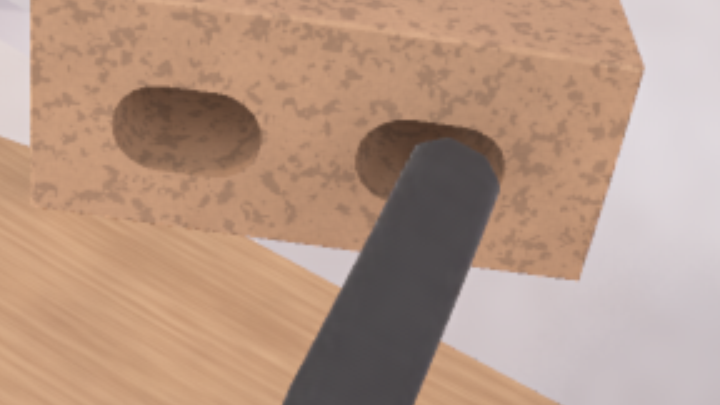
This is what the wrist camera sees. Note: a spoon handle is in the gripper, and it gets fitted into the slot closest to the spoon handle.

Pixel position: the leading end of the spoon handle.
(463, 156)
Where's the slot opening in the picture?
(430, 166)
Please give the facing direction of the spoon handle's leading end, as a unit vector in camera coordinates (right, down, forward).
[0.38, -0.57, 0.73]
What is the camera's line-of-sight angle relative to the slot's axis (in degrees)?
33.4°
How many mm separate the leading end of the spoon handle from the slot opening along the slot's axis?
3.0 mm
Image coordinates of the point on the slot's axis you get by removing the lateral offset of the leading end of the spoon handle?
(430, 179)
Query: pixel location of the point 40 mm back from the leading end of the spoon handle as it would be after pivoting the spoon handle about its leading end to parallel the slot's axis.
(478, 371)
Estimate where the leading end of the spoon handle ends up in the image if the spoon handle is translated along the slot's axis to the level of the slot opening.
(462, 143)
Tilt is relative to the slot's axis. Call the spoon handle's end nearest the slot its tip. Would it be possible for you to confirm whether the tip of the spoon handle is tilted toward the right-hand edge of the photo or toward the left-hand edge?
It is tilted toward the right-hand edge.
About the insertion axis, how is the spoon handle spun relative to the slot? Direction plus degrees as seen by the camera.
CW 14.1°
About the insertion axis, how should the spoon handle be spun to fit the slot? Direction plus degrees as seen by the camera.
CCW 14.1°
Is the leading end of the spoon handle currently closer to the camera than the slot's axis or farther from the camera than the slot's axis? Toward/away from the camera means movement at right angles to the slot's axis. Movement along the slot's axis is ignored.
Closer
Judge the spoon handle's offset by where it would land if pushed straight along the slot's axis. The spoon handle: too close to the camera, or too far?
Too close
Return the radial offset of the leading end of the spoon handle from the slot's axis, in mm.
5.4 mm
